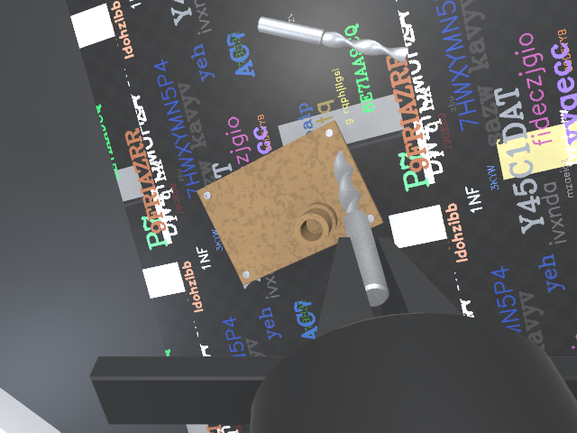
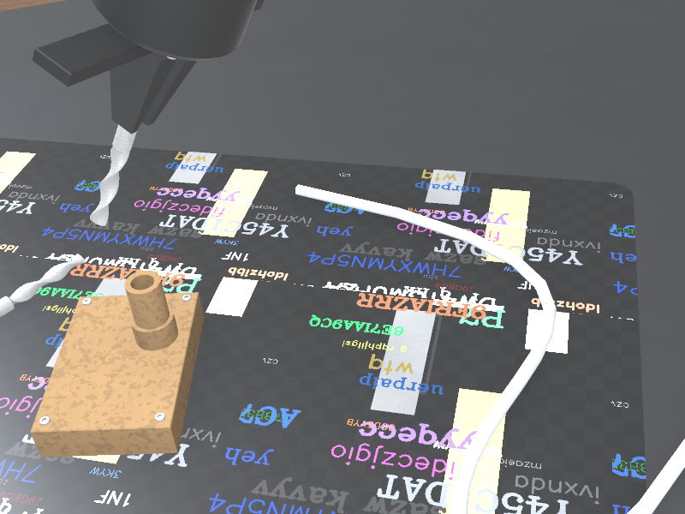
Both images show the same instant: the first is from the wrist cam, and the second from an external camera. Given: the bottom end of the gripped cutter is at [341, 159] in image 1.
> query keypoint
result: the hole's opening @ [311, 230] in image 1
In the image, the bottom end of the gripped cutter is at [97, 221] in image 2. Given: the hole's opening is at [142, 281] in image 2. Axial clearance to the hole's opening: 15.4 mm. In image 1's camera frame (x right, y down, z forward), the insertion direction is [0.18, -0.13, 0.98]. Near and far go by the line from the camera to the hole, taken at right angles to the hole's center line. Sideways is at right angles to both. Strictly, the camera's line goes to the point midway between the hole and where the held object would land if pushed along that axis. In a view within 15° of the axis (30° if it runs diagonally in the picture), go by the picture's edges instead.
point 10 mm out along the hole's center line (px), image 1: [308, 234]
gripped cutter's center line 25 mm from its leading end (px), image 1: [347, 187]
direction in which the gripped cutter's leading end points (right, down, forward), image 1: [0.00, -0.55, 0.84]
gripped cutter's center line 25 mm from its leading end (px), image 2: [109, 184]
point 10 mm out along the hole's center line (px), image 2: [138, 265]
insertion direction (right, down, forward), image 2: [0.06, 0.78, 0.63]
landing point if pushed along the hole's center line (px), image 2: [104, 246]
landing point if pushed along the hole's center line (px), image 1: [343, 159]
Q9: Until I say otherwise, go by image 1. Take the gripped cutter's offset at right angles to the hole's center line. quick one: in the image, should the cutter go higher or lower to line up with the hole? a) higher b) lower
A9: b
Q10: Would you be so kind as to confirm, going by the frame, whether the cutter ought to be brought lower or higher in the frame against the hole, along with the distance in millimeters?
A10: Lower, 35.0 mm
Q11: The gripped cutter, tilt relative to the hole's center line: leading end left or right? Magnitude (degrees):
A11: 9° left
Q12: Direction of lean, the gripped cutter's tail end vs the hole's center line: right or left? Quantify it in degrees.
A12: 9° right
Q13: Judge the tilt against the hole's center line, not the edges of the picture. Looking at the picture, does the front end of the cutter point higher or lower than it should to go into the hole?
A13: higher
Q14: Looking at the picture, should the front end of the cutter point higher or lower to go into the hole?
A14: lower
